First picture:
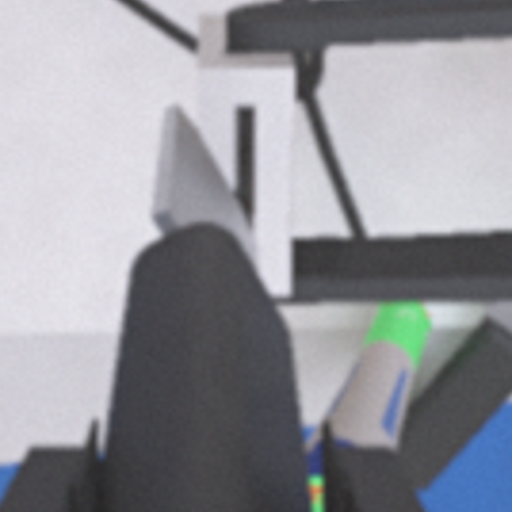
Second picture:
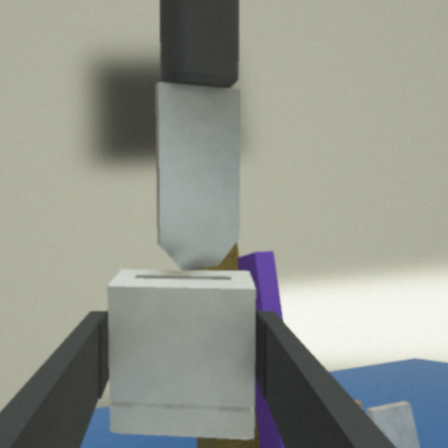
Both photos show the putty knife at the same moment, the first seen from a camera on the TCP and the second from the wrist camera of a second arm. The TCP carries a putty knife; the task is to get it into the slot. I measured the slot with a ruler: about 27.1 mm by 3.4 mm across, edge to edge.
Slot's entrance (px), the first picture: [244, 185]
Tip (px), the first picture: [211, 160]
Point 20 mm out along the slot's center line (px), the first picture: [248, 232]
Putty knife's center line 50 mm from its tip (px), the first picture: [211, 294]
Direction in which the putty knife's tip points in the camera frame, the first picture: [0.00, -0.26, 0.97]
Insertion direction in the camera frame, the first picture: [0.00, -0.26, 0.97]
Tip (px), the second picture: [200, 267]
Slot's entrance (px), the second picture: [182, 277]
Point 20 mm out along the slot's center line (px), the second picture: [182, 206]
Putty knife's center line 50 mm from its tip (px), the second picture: [199, 94]
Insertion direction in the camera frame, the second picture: [0.01, 1.00, 0.07]
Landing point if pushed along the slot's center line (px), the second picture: [200, 272]
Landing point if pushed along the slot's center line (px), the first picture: [211, 157]
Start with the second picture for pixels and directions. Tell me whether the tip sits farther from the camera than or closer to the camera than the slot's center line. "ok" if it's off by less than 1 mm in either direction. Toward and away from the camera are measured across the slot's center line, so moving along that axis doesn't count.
Farther
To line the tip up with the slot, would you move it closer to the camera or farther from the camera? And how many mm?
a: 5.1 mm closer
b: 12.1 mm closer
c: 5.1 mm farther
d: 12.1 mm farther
a
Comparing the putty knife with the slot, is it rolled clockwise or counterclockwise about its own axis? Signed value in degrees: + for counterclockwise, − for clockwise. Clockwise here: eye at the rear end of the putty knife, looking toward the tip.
28
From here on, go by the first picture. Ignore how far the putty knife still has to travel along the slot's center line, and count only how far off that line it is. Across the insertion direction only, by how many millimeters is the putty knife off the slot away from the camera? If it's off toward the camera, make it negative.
-5.0 mm
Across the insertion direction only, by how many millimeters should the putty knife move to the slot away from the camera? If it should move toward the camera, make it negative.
+5.0 mm
